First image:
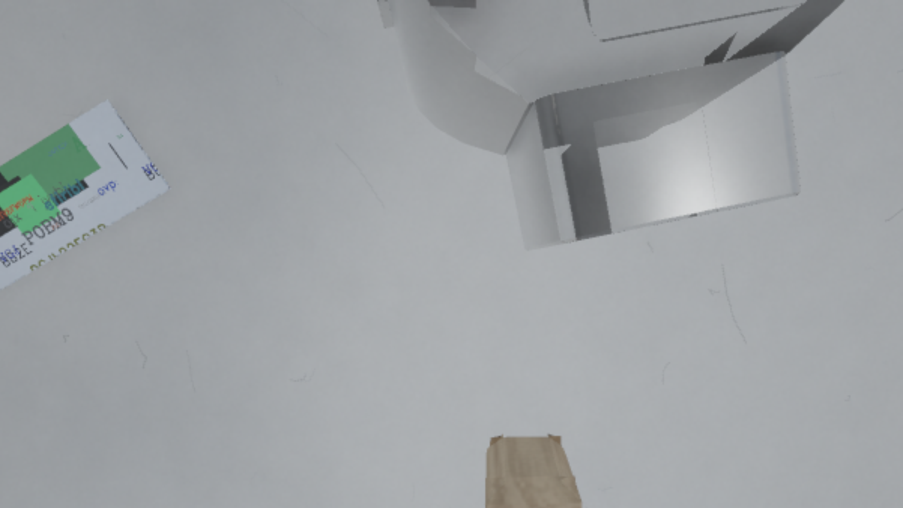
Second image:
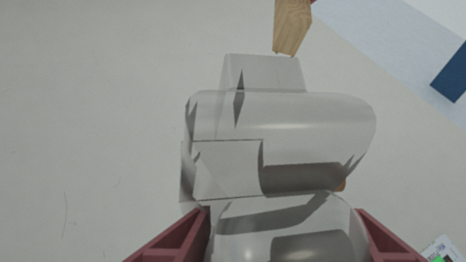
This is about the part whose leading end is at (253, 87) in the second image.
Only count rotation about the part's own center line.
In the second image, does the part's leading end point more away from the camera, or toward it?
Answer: away
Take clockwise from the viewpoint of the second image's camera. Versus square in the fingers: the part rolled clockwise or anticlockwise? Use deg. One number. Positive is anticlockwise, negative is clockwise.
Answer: -15
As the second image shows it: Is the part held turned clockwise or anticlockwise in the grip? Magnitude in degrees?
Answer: 15° clockwise
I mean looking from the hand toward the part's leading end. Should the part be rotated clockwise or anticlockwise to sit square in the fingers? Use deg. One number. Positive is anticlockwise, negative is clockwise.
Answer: 15
